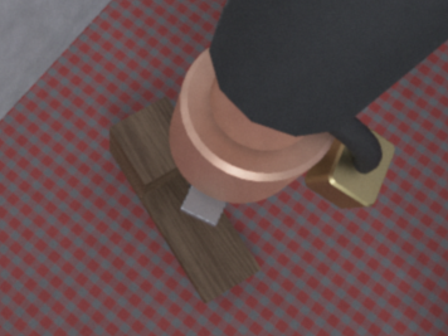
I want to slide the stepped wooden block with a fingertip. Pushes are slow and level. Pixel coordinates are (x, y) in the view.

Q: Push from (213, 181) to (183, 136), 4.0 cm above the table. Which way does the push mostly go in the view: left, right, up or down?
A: up

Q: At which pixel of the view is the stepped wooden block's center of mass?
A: (167, 177)

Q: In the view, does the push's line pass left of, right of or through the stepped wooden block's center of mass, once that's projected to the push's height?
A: Right of it

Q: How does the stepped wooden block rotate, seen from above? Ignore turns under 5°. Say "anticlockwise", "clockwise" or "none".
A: anticlockwise
